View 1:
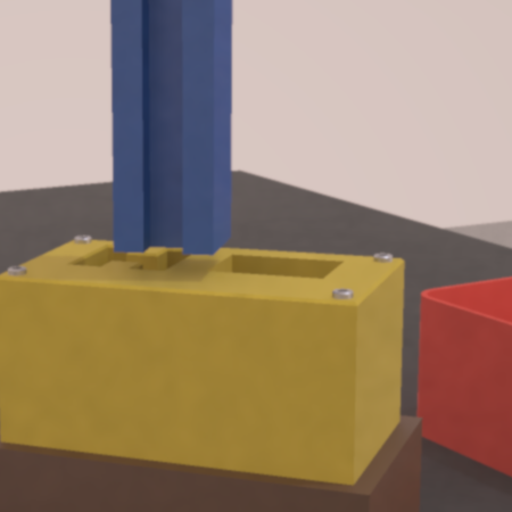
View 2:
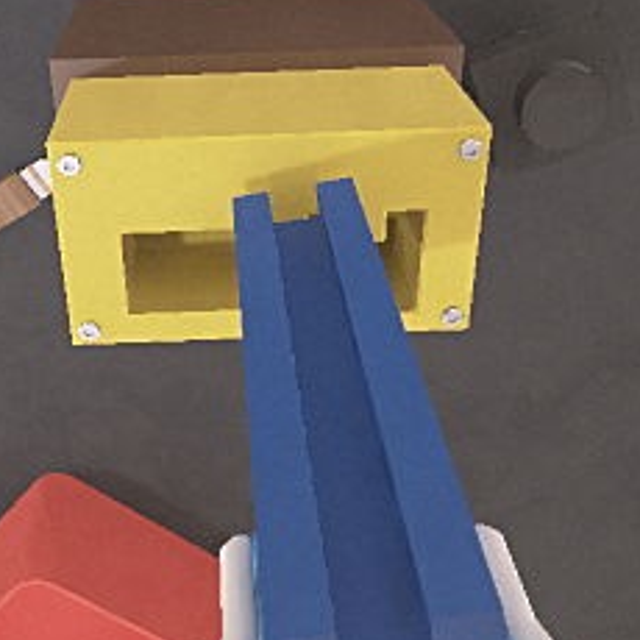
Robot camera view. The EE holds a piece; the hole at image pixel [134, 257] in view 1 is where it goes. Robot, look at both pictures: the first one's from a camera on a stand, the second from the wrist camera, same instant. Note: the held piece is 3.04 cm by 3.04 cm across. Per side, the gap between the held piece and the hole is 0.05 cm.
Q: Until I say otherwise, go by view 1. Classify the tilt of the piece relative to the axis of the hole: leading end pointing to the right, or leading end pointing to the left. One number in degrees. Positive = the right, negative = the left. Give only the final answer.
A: 0
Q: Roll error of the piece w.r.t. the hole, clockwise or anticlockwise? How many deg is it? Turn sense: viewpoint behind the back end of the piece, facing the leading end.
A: 9 degrees anticlockwise
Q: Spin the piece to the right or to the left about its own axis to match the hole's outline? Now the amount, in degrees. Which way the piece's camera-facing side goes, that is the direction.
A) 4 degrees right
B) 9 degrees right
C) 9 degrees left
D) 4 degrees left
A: C
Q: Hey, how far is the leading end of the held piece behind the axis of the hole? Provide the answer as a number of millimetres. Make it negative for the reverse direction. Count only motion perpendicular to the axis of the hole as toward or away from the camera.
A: -18.5
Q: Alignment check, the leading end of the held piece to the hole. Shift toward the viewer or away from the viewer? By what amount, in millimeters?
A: 18.5 mm away
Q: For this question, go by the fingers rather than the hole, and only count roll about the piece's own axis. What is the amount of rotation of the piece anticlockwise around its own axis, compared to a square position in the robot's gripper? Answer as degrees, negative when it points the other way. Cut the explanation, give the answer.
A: 9
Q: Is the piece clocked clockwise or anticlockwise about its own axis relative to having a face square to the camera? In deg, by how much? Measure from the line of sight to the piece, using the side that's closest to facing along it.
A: 12 degrees clockwise
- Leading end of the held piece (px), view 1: (173, 244)
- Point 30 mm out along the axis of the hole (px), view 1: (132, 164)
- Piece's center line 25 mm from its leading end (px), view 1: (173, 163)
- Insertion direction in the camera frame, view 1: [0.03, 0.97, 0.25]
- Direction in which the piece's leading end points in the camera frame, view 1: [0.02, 0.97, 0.24]
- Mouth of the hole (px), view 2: (363, 265)
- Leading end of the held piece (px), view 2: (299, 239)
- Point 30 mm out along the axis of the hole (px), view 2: (383, 324)
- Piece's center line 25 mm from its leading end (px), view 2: (310, 290)
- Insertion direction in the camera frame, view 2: [-0.03, -0.49, 0.87]
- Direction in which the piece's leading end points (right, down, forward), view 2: [-0.03, -0.50, 0.86]
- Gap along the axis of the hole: 7.7 mm
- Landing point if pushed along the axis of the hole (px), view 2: (297, 226)
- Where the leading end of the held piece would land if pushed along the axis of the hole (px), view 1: (173, 268)
